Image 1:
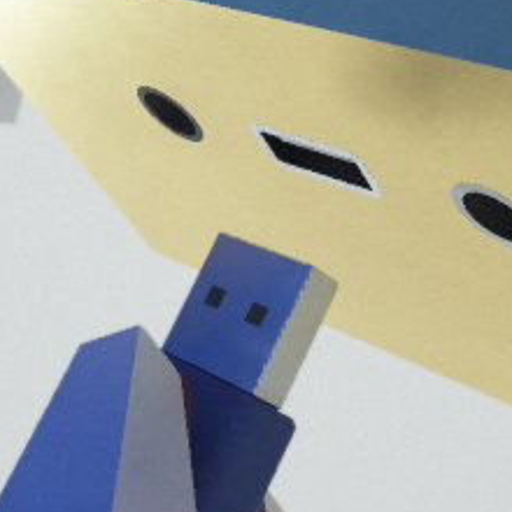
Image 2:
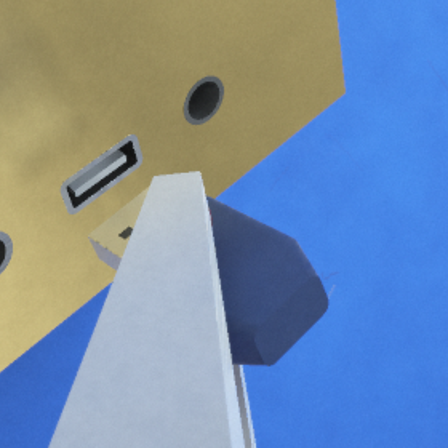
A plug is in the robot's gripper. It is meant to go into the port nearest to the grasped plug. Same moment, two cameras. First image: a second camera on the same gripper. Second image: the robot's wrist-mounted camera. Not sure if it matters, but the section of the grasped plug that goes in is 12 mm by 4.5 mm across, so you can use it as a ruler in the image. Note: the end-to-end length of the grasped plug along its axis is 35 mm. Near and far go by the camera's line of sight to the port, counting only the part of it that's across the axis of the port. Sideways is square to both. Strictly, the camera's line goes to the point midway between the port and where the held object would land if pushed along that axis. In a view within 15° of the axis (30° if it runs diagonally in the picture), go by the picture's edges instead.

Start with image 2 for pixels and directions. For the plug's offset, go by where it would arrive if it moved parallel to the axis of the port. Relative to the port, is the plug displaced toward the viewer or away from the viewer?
Toward the viewer

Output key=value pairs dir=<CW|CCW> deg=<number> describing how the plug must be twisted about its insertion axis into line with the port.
dir=CW deg=2

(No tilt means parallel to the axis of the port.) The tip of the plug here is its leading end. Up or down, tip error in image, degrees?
Down 5°

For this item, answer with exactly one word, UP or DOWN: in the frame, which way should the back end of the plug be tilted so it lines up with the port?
DOWN

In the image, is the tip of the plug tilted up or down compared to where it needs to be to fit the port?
down

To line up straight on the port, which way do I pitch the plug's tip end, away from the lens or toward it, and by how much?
Toward the lens, 13°

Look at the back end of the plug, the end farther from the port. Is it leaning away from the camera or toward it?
Toward it

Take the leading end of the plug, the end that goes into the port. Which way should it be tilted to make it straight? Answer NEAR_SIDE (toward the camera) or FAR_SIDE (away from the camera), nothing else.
NEAR_SIDE

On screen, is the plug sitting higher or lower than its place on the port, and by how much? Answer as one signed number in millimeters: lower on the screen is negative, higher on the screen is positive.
-3.0 mm

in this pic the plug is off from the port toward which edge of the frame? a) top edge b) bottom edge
b
